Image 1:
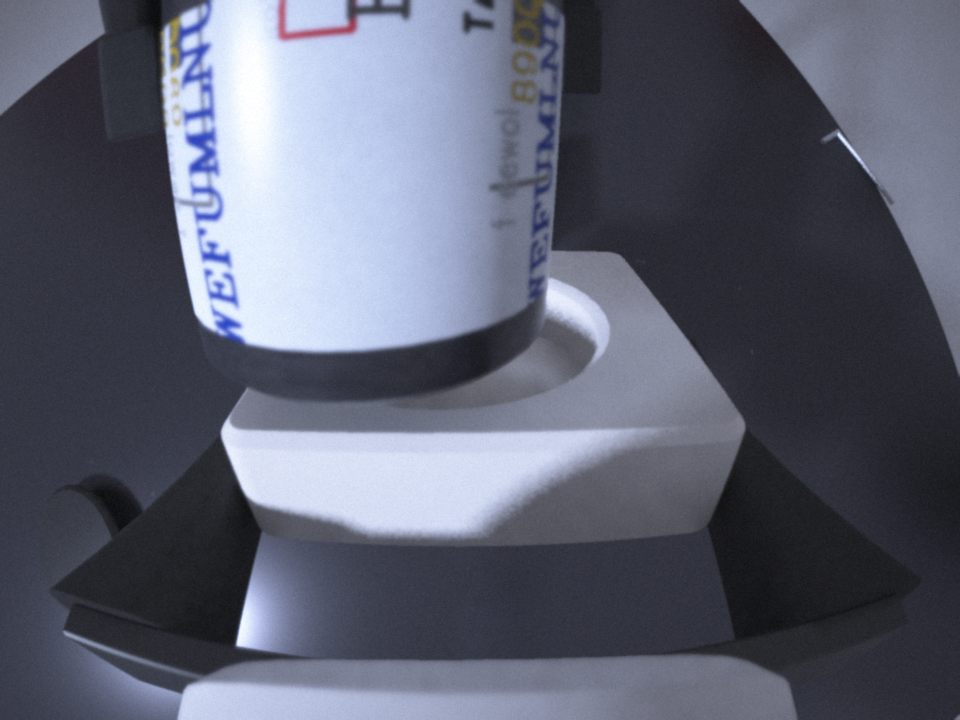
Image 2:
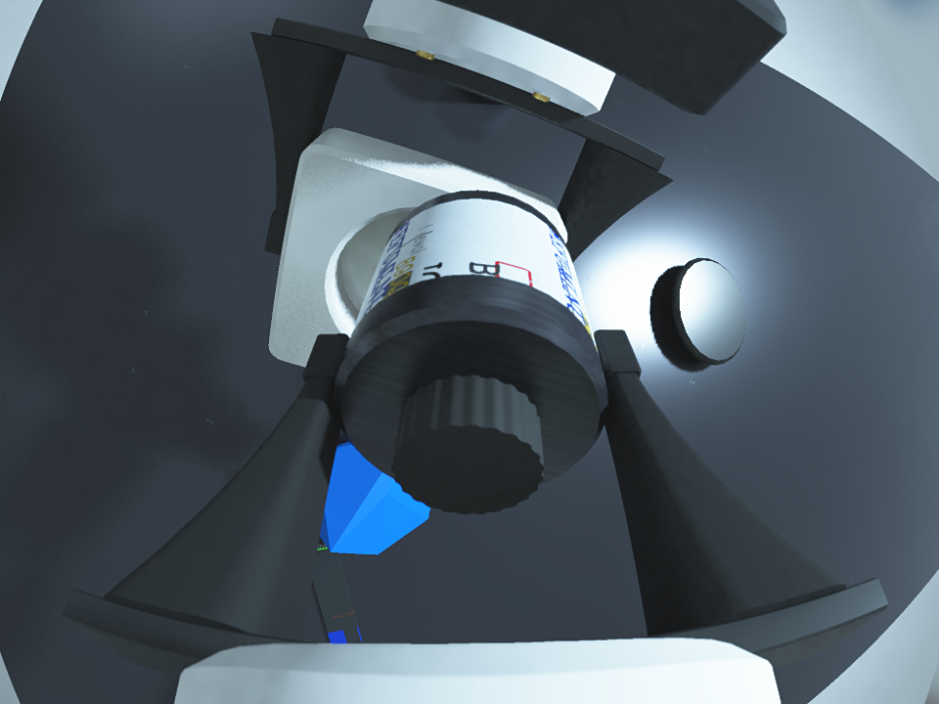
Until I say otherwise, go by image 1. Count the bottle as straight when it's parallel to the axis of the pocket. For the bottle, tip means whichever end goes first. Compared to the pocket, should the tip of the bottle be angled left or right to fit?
Right.
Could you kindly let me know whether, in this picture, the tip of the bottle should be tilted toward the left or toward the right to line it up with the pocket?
The tip should be tilted toward the right.
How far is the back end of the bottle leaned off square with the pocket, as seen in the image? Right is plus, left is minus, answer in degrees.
2°
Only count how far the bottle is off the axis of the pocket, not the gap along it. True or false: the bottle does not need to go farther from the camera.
False
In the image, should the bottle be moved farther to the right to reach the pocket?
Yes
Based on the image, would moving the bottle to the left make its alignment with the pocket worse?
Yes
